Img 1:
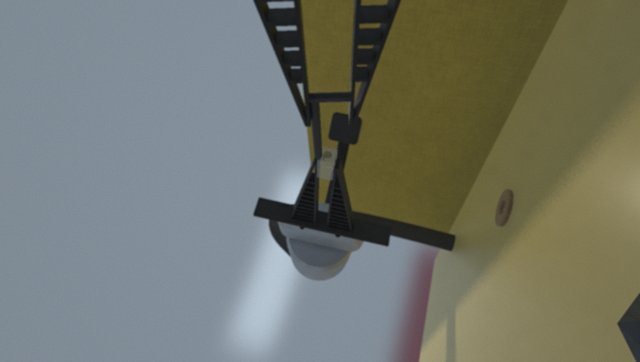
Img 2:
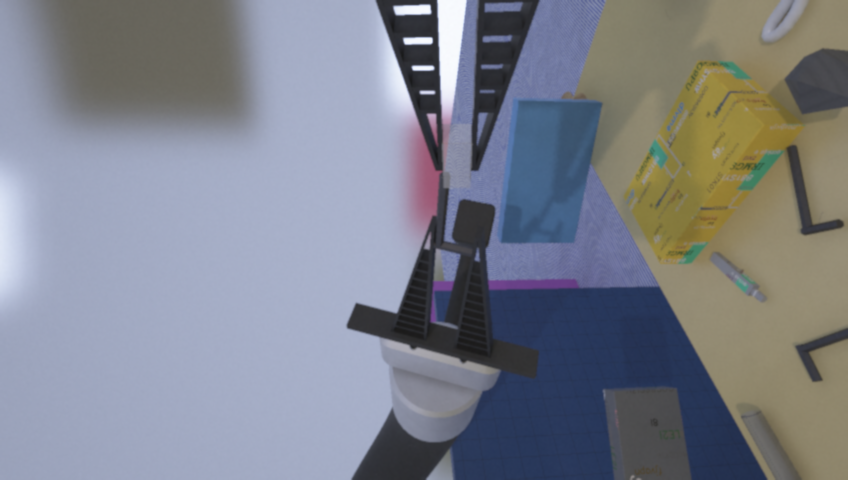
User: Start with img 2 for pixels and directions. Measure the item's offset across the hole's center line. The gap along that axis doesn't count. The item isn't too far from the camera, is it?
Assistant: Yes, it is.
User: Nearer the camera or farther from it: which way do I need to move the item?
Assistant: Nearer the camera.
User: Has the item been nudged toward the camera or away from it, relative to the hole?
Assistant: Away from it
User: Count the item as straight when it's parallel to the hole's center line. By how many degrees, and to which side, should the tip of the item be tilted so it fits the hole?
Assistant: 4.8° to the left
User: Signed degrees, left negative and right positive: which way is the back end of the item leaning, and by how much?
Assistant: -4.8°
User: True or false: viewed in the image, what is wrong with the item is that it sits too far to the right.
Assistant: False
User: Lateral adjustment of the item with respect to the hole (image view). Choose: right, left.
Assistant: Right
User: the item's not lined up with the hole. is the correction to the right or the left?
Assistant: to the right
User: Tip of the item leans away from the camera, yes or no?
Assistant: Yes
